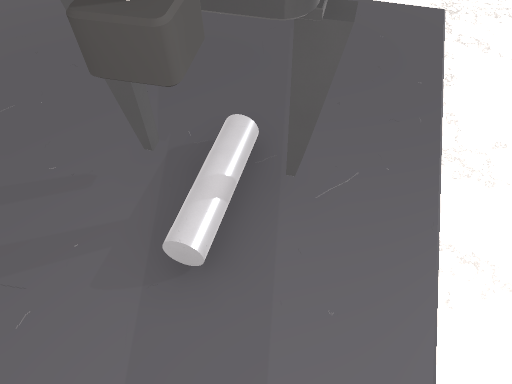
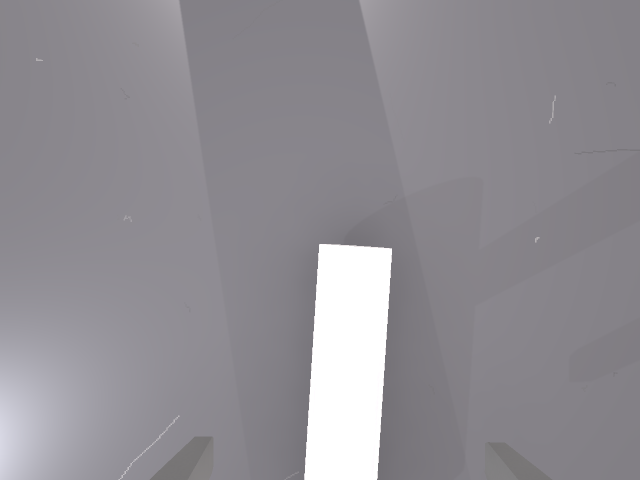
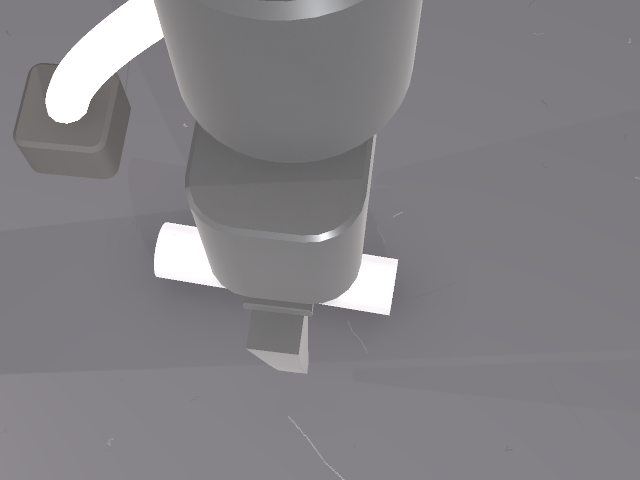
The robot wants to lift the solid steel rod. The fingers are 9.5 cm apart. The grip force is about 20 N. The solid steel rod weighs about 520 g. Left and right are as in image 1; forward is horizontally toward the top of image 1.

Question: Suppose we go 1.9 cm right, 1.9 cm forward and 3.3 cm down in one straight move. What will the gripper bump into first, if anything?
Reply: The table
